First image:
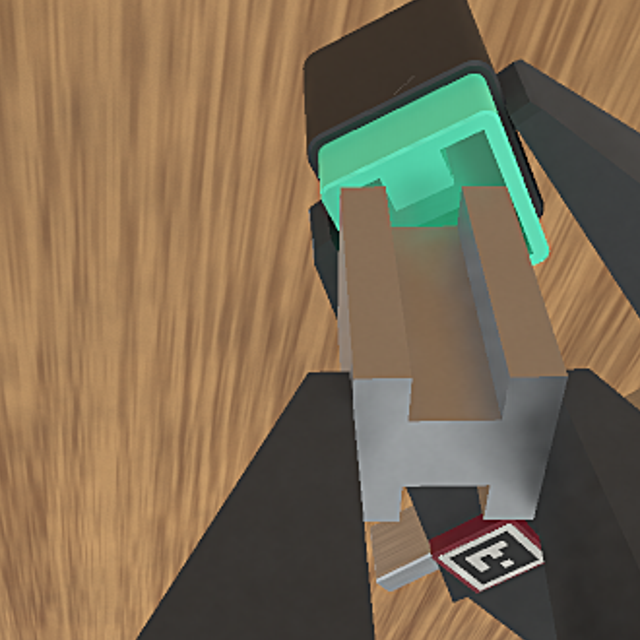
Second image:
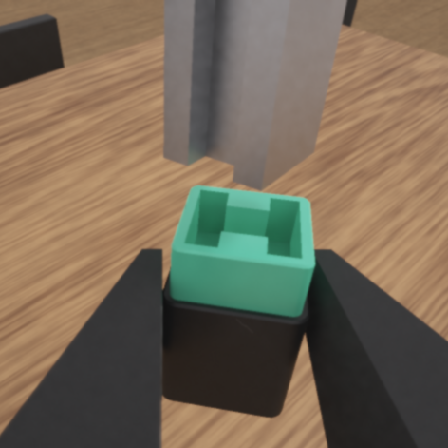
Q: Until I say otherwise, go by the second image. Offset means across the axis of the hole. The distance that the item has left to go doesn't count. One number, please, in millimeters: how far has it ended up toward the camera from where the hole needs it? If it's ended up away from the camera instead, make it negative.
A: -3.8 mm

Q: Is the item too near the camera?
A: No

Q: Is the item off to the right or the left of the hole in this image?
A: The left

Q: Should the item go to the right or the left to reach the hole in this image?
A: The right

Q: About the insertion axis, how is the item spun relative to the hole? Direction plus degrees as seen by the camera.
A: CW 27°

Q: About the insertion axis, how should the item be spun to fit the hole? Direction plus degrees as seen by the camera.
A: CCW 27°

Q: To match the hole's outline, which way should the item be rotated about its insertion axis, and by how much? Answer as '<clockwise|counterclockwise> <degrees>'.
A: counterclockwise 27
